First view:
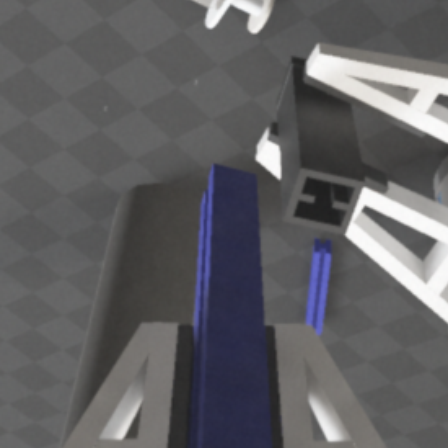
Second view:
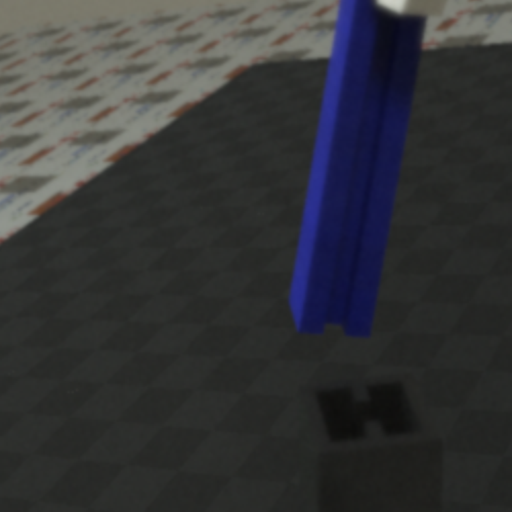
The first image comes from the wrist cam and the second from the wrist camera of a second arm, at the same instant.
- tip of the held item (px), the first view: (229, 188)
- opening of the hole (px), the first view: (323, 202)
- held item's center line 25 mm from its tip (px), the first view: (228, 276)
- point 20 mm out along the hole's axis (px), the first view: (334, 291)
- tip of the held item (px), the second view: (328, 318)
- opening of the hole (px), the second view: (367, 410)
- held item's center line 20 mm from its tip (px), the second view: (359, 141)
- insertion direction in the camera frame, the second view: [0.00, 0.98, 0.21]
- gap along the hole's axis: 1 mm
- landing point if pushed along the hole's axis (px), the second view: (328, 327)
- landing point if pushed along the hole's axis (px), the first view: (229, 185)

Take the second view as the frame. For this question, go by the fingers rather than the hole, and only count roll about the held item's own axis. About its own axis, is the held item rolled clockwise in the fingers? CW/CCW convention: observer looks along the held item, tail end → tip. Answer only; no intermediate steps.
yes

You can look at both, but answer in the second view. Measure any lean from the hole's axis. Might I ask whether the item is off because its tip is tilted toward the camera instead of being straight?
Yes

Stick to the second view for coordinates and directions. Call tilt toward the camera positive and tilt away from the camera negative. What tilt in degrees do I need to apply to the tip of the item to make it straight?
-3.7°

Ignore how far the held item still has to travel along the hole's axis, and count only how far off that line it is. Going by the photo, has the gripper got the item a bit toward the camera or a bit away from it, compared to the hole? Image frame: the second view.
A bit away from the camera, 16 mm.

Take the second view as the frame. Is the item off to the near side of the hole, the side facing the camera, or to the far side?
far

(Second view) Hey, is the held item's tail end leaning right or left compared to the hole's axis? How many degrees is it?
9.7 deg right

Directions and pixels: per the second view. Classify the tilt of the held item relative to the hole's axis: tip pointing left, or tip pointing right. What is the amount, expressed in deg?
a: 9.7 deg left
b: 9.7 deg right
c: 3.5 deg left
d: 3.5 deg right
a

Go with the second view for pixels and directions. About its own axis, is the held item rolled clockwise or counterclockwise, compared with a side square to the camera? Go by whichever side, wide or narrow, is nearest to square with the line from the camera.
counterclockwise

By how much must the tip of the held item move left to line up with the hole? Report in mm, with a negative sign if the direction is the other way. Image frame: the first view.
-16

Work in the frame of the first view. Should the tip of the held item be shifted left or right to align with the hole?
right
